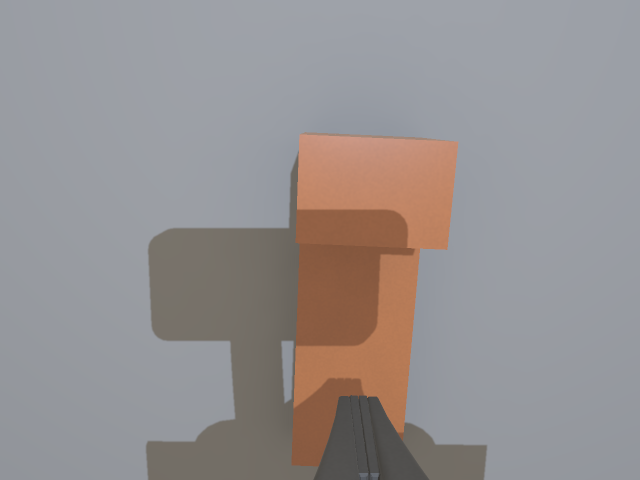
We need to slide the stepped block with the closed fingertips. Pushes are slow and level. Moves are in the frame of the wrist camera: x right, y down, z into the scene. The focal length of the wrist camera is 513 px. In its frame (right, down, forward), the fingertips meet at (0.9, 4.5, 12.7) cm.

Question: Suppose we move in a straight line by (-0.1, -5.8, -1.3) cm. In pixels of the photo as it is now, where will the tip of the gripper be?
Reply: (358, 179)

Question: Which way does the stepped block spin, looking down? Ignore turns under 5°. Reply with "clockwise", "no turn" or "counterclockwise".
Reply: no turn

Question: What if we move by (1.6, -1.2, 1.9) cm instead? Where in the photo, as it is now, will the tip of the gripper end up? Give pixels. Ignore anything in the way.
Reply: (406, 357)

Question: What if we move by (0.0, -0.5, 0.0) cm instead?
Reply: (357, 400)
